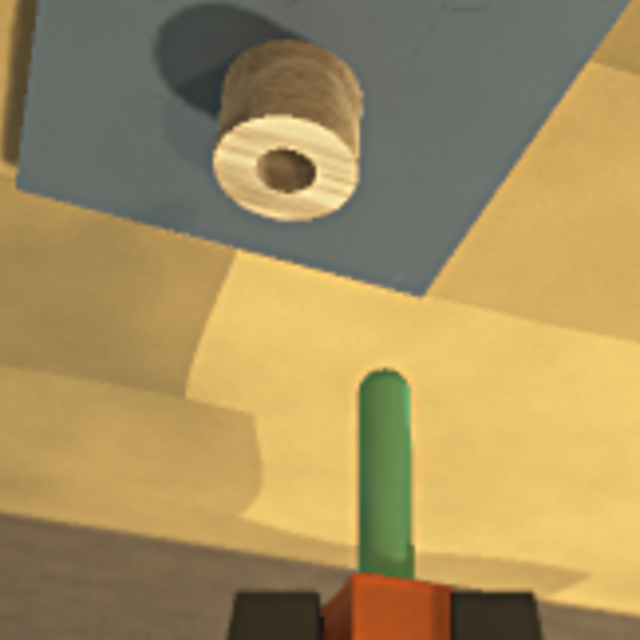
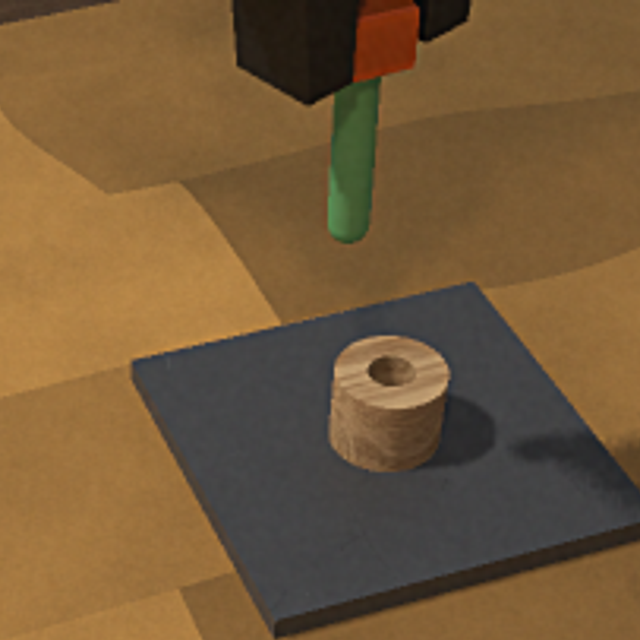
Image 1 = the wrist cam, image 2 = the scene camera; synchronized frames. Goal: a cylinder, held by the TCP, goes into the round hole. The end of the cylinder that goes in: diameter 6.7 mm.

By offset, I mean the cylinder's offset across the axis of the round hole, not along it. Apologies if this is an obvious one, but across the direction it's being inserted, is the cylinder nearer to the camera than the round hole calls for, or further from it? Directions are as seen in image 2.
nearer
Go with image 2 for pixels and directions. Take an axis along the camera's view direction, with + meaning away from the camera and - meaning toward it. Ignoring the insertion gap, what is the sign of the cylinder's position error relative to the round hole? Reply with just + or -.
-
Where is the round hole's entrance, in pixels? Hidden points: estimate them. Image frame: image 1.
(286, 171)
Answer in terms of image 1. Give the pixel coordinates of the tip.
(384, 372)
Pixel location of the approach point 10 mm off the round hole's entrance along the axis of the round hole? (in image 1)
(281, 226)
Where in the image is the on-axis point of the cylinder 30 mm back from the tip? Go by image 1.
(385, 592)
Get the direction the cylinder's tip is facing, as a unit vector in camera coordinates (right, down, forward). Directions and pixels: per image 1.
[-0.01, -0.90, 0.44]
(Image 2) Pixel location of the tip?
(347, 239)
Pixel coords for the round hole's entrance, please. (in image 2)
(391, 371)
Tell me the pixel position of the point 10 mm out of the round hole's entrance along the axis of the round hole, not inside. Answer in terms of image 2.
(397, 324)
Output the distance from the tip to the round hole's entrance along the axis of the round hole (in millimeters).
33 mm
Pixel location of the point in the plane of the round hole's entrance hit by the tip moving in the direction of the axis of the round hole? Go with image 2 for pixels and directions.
(331, 406)
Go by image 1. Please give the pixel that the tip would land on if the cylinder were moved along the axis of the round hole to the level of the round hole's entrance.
(390, 174)
